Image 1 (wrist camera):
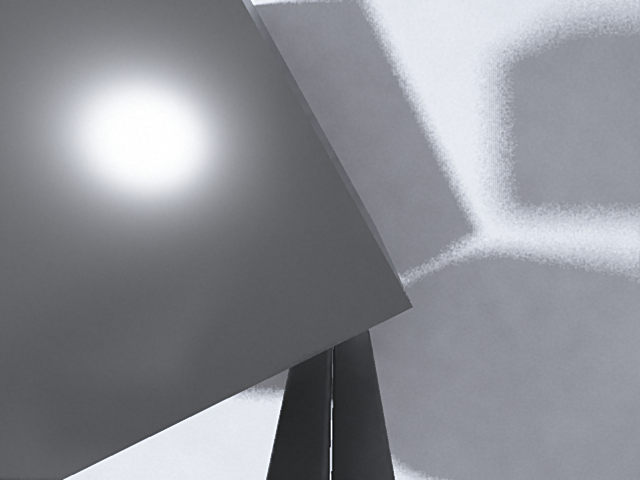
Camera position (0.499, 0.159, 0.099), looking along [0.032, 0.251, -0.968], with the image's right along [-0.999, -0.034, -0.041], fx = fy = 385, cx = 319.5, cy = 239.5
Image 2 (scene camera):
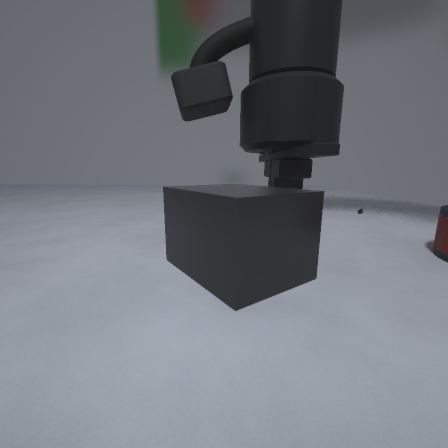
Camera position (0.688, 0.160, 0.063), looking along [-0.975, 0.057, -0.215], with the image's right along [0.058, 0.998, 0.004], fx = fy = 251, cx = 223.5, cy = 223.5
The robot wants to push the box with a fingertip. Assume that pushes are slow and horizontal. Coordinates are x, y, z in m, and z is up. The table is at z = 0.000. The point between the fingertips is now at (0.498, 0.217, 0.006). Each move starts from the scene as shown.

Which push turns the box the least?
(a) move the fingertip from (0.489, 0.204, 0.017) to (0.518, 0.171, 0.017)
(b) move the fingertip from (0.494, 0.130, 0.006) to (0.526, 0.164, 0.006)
(b)

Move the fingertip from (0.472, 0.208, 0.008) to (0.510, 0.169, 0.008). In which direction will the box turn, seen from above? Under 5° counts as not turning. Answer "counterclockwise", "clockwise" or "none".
counterclockwise

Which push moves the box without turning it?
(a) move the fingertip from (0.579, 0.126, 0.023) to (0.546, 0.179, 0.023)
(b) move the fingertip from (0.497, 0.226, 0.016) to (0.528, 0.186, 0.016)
(b)

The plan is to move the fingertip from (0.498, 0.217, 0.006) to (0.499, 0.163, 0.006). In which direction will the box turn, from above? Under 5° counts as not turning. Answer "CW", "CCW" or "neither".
CCW

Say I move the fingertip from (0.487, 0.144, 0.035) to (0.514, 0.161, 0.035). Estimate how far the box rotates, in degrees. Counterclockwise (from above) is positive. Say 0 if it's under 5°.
0

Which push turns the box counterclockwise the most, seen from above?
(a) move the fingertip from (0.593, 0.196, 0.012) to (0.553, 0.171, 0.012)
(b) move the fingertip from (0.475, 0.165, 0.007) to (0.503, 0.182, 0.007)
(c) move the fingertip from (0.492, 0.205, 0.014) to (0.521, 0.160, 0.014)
(c)

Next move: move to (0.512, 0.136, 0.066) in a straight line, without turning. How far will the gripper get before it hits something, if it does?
About 0.018 m
